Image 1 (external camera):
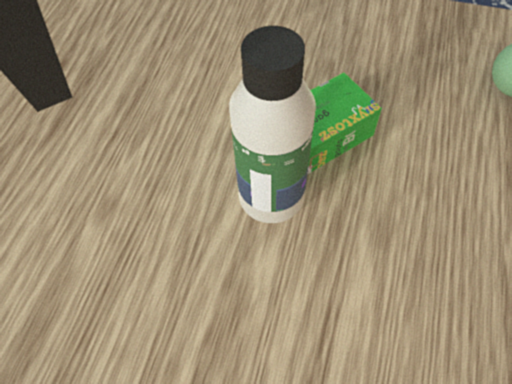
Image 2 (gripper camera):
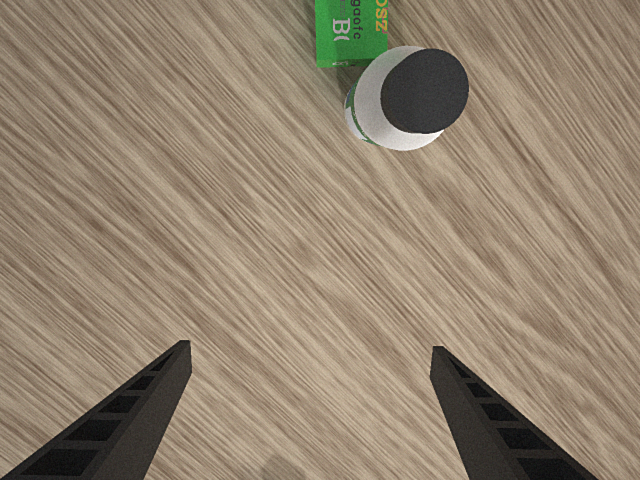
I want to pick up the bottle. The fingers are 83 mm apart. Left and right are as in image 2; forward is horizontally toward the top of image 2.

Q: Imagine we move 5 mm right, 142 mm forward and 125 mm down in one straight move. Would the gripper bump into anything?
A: Yes

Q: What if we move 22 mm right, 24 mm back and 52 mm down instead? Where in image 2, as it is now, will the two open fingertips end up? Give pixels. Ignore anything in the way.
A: (273, 344) and (445, 348)

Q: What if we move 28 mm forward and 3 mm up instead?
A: (181, 284) and (439, 290)

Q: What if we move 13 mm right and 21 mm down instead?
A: (240, 327) and (450, 332)
